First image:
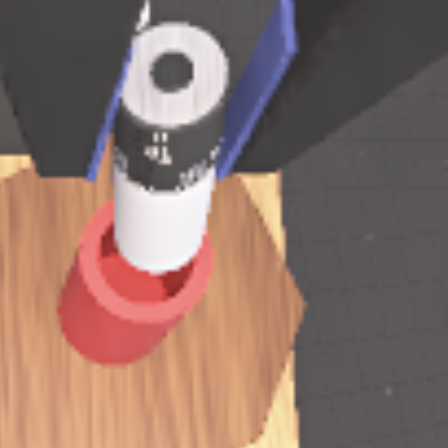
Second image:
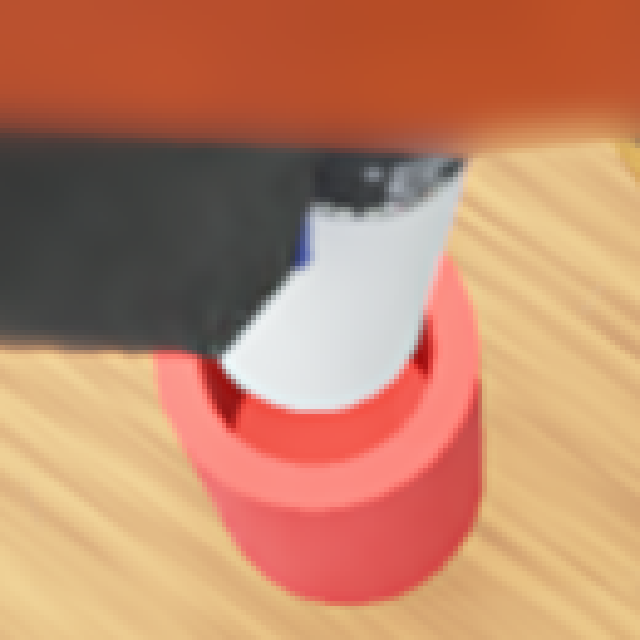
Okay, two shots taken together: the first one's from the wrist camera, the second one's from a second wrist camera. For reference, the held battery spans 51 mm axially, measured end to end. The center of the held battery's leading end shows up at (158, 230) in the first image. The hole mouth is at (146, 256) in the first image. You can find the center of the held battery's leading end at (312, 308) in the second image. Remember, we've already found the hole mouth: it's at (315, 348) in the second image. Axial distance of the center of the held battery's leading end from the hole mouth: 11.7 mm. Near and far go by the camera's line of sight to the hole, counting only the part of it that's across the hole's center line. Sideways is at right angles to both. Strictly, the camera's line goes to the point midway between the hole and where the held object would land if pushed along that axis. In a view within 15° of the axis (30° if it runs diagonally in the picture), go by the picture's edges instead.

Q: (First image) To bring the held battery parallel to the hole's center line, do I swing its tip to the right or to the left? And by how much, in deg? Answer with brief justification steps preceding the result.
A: Tip at (158, 230)
50 mm back along its center line: (171, 74)
If it were straight, that would be at (238, 95)
The difference has a component of 68.6 px to the left
At about 8.51 px/mm, that's 68.6 / 8.51 = 8.1 mm
Its back end leans asin(8.1 / 50) = 9° that way, so its tip points to the right
Final answer: 9° left

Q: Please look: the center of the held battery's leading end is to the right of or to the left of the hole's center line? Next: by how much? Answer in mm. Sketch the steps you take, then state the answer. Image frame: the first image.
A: Tip at (158, 230), hole at (146, 256)
Gap along the axis ≈ 11.7 mm
Pushed straight in, it lands at (145, 251)
Its miss has a component of 2.8 px to the left
Scale that way ≈ 5.81 px/mm
Offset = 2.8 / 5.81 = 0.5 mm
Final answer: 0.5 mm left
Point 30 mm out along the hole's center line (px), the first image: (182, 196)
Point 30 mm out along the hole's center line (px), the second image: (278, 213)
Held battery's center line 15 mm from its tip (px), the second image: (329, 220)
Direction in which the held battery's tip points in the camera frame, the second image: [-0.10, 0.34, 0.94]
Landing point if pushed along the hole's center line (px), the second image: (325, 355)
